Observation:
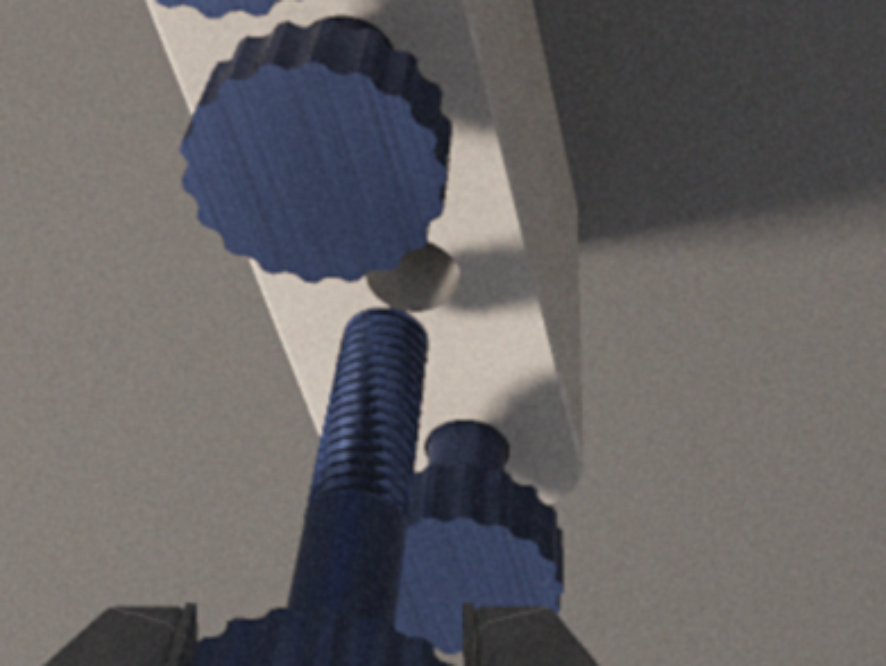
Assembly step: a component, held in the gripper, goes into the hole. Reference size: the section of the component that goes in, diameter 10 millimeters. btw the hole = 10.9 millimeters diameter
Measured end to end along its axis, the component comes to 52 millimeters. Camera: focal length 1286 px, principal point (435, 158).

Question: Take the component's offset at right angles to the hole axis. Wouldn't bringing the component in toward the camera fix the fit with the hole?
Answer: Yes
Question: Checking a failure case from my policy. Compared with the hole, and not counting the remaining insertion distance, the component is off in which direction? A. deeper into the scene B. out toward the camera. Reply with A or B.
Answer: A
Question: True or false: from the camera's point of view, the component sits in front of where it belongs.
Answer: False
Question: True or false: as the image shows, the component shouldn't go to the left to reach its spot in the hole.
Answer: True
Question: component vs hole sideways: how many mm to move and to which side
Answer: 1.8 mm, right
